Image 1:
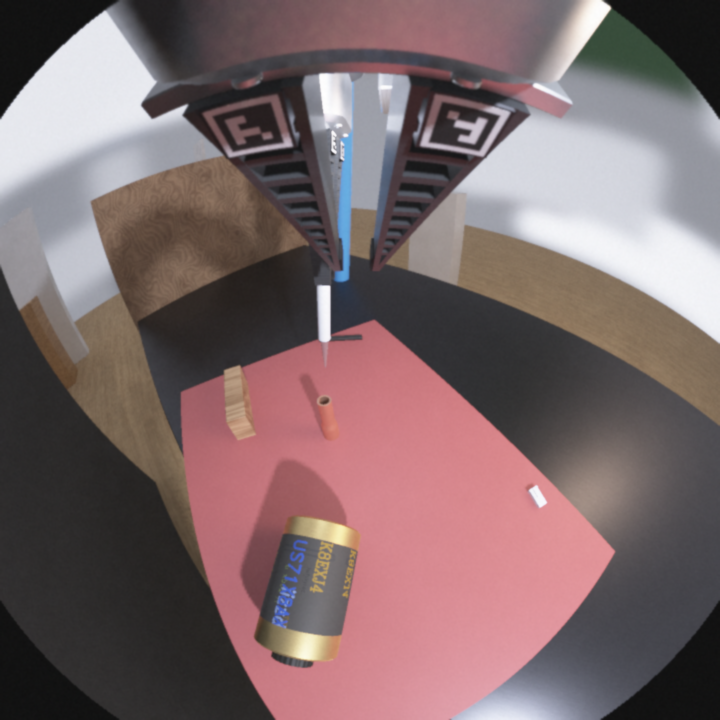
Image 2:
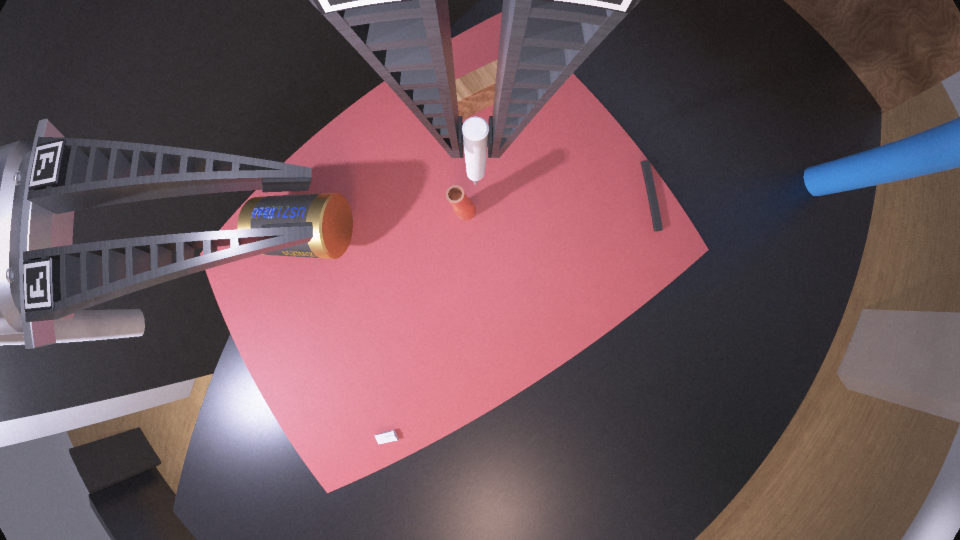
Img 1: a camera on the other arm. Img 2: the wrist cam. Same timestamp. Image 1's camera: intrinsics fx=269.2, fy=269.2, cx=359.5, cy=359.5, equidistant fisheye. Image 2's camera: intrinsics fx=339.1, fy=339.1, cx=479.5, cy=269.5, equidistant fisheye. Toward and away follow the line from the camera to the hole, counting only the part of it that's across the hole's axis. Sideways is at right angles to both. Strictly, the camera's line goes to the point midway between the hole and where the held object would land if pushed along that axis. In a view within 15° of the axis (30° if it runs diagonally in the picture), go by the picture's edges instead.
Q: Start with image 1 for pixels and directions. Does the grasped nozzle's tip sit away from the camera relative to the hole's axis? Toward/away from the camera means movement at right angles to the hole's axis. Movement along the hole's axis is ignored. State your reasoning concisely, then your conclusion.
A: Image 1: lower end at [325, 367], hole at [324, 400]
Image 2: lower end at [475, 184], hole at [455, 193]
Let g be the gap along the axis, d the offset away from image 1's camera, and s the offset to the right in image 1
s ≈ 7.8 mm
In image 1 it looks 33.3 mm out along the axis: 0.67 g + 0.74 d - 0.02 s = 33.3
In image 2 it looks 16.5 mm across the axis (right is positive): 0.97 d - 0.25 s = 16.5
Solving: g = 28.9 mm, d = 19.0 mm
Answer: yes
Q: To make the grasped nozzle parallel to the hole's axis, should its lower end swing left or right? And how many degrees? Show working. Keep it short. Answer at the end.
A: Lower end at [325, 367]
50 mm back along its center line: [324, 323]
If it were straight, that would be at [318, 326]
The difference has a component of 6.0 px right
At about 1.09 px/mm, that's 6.0 / 1.09 = 5.5 mm
Its rear end leans asin(5.5 / 50) = 6° that way, so its lower end points left
Answer: right, 6°
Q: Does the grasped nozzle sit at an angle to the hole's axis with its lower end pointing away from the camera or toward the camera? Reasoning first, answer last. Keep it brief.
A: If it were straight, the grasped nozzle would be seen about 49° from end-on
It's seen about 54° from end-on
Its rear end leans 54 - 49 = 5° away from the camera, so its lower end points toward the camera
Answer: toward
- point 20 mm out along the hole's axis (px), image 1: [321, 387]
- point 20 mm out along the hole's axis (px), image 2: [450, 186]
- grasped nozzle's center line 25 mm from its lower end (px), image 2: [475, 175]
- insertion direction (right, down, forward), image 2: [0.11, 0.05, 0.99]
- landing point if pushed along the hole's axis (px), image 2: [480, 194]
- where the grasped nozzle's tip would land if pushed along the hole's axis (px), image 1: [328, 386]
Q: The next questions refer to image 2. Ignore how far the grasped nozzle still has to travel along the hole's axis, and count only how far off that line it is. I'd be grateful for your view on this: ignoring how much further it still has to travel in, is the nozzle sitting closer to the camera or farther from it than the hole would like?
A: closer
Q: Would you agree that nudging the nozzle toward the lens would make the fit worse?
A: Yes
